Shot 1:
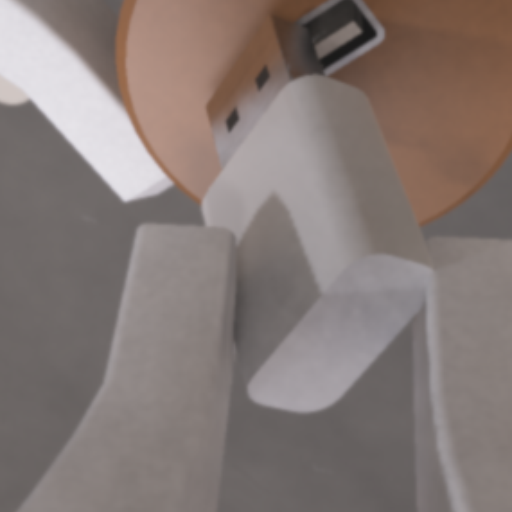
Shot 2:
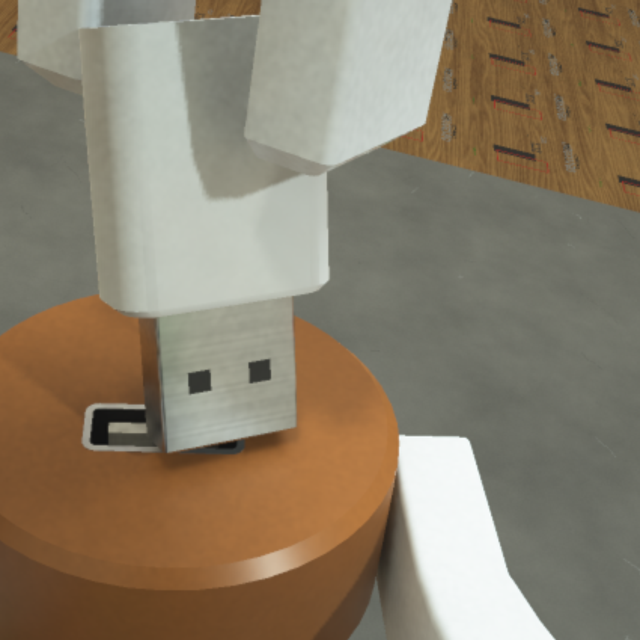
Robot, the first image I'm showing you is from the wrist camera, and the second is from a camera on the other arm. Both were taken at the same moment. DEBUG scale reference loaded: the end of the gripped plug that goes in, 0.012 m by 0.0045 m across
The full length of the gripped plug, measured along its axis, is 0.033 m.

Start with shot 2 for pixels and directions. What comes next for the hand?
Swing the gripped plug's rear end 5.6° to the right and 19.3° nearer to the camera, pivoting on its tip. Twist it 21.9° clockwise, as seen from its rear end. Move the gripped plug 5 mm to the left and 2 mm further from the camera. Then push it straight in.
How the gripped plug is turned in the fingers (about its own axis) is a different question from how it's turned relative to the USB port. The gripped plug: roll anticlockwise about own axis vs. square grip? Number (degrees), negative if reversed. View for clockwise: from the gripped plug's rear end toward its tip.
-32.1
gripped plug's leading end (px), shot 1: (255, 67)
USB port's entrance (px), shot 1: (310, 49)
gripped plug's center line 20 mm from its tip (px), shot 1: (303, 216)
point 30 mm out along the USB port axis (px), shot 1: (292, 225)
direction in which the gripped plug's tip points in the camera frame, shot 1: [-0.22, -0.67, 0.70]
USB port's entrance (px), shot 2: (163, 428)
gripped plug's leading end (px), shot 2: (222, 433)
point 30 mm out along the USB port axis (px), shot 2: (171, 98)
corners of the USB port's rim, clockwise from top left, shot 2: (93, 408), (235, 412), (237, 449), (89, 445)
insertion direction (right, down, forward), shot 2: [-0.01, 0.80, 0.60]
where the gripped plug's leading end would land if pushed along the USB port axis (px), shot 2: (221, 444)
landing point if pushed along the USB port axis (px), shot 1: (256, 62)
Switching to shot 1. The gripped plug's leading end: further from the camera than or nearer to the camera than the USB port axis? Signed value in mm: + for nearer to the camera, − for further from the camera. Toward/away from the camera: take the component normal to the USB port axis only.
-2
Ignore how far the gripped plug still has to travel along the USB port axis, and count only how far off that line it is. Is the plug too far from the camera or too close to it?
Too far from the camera, by 2 mm.
